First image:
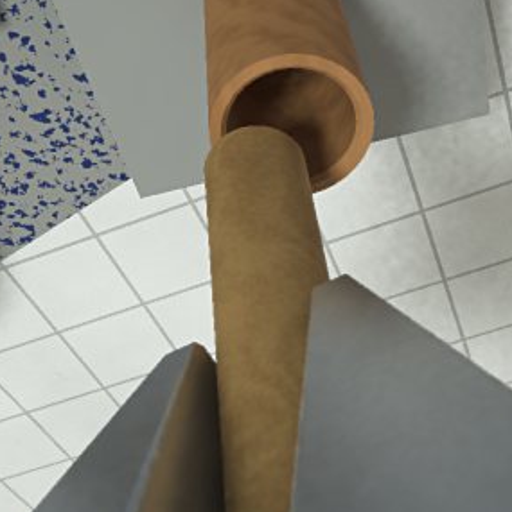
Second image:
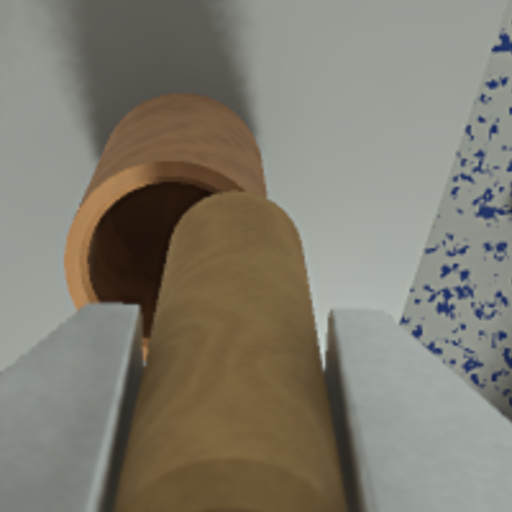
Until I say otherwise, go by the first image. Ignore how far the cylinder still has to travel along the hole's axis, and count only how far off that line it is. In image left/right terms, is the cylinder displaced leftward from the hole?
Yes
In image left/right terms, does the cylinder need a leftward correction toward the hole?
No
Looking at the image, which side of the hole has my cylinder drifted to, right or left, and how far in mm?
Left, 6 mm
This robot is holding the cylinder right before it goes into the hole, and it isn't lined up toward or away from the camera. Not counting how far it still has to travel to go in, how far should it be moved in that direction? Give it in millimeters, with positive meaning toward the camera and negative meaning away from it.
+4 mm
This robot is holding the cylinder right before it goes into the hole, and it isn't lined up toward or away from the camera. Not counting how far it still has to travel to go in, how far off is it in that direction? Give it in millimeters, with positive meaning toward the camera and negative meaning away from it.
-4 mm
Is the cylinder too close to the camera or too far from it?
Too far
